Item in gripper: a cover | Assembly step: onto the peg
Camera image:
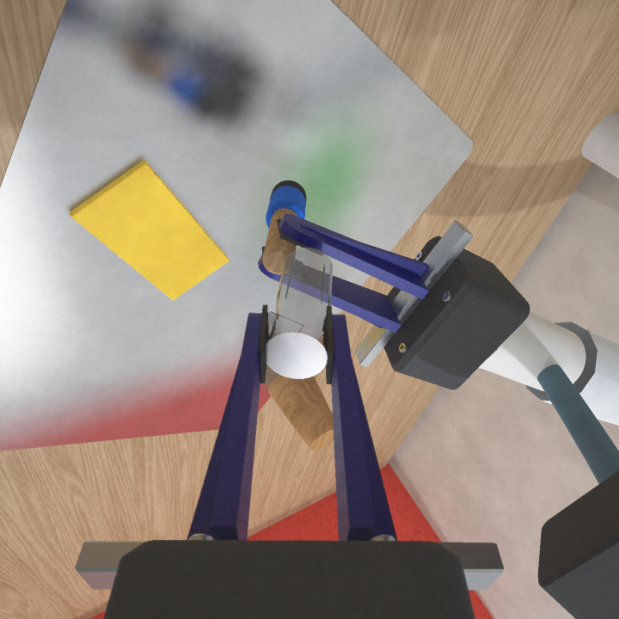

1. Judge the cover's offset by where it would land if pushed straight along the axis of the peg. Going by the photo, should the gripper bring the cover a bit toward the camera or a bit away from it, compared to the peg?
A bit toward the camera, 0.8 mm.

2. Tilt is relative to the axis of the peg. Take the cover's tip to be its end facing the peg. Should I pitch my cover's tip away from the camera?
Yes.

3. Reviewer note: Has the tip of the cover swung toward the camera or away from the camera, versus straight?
The tip has swung 5.7° toward the camera.

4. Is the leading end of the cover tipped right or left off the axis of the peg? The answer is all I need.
right

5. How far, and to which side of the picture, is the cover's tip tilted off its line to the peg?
3.0° to the right

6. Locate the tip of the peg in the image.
(278, 262)

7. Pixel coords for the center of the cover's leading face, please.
(308, 268)

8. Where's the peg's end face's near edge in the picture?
(279, 251)

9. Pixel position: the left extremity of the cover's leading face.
(283, 265)

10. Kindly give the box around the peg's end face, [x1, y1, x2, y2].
[266, 251, 289, 272]

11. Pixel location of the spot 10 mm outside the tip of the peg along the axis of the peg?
(276, 273)

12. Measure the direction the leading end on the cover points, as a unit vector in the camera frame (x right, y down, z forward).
[0.08, -0.62, 0.78]

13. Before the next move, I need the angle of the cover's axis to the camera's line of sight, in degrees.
33.4°

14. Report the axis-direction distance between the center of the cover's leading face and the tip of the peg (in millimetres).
1.3 mm

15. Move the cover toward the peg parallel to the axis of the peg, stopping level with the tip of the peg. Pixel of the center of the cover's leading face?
(308, 267)
